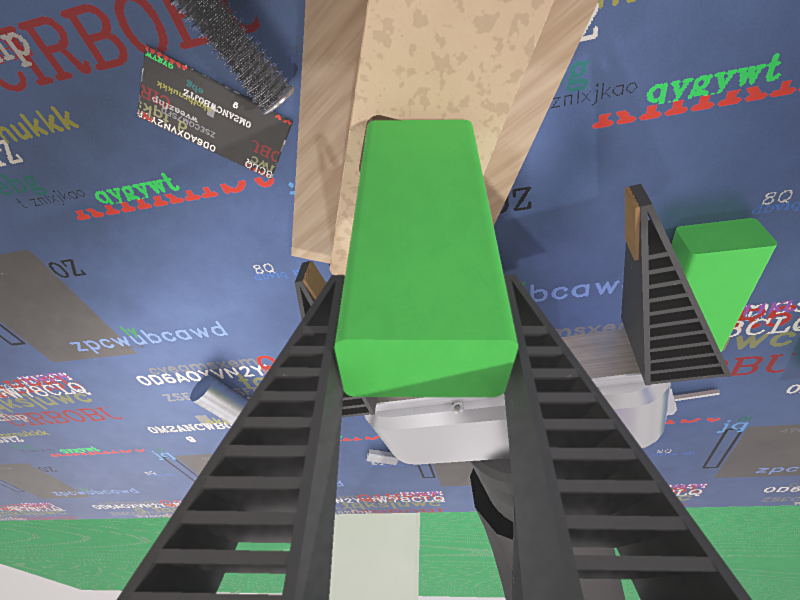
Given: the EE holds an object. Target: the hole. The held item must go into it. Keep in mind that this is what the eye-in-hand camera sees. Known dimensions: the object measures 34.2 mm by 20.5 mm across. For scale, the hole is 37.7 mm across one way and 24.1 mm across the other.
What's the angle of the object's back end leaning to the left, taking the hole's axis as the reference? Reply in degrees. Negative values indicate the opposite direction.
-2
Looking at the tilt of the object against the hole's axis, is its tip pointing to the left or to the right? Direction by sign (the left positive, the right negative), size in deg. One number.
2
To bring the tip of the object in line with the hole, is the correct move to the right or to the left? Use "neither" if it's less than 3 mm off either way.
neither
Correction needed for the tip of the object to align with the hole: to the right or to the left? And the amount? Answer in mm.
Left, 0.9 mm
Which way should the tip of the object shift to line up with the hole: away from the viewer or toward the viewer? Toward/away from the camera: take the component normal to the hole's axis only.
Away
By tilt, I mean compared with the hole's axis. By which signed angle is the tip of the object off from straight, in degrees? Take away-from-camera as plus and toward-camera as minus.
-2°
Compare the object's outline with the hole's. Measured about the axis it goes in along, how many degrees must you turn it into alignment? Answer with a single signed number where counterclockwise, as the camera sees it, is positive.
-14 degrees
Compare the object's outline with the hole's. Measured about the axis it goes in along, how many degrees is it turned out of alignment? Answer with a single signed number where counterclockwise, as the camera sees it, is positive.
+14 degrees
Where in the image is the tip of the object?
(419, 150)
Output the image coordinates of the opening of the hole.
(416, 159)
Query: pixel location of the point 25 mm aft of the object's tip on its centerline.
(420, 192)
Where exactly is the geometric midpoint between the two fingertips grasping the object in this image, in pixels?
(422, 287)
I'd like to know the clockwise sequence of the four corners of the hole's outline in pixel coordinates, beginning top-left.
(368, 112), (480, 139), (457, 200), (357, 177)
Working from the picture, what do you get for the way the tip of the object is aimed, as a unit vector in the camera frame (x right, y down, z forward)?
[0.02, -0.74, 0.68]
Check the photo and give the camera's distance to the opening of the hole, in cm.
15.8 cm
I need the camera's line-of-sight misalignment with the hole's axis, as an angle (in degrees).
28°
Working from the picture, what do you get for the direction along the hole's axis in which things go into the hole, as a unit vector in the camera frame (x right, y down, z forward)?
[0.06, -0.71, 0.70]
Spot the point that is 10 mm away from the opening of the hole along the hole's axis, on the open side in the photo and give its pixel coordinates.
(415, 174)
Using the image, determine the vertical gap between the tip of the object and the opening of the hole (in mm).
2.0 mm
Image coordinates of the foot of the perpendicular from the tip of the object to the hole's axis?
(415, 162)
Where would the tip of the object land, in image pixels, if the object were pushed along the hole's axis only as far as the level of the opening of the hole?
(419, 147)
